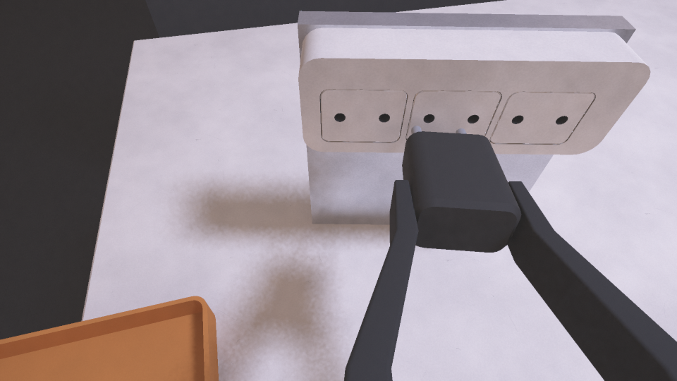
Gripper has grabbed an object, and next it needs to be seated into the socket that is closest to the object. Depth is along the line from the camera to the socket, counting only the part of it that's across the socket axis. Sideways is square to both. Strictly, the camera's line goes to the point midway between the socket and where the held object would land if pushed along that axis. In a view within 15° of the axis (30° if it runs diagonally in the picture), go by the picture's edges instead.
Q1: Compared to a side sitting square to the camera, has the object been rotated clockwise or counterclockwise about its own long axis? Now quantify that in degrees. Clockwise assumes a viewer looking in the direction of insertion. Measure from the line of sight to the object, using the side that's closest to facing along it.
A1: Clockwise, 23 deg
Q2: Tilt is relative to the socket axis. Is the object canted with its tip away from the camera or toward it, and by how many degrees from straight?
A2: Tip away from the camera, 12°
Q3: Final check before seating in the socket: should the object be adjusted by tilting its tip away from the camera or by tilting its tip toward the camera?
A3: It should be adjusted by tilting its tip 12° toward the camera.
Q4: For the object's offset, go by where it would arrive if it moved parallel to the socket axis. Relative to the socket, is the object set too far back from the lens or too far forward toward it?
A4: Too far back from the lens, 2.1 mm.
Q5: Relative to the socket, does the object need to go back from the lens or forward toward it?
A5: Forward toward the lens, 2.1 mm.
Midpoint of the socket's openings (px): (451, 118)
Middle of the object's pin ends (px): (438, 130)
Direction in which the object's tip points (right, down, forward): [0.08, -0.64, 0.77]
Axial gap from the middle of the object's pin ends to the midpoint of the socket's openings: 2.5 mm
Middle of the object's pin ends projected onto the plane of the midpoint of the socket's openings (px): (437, 127)
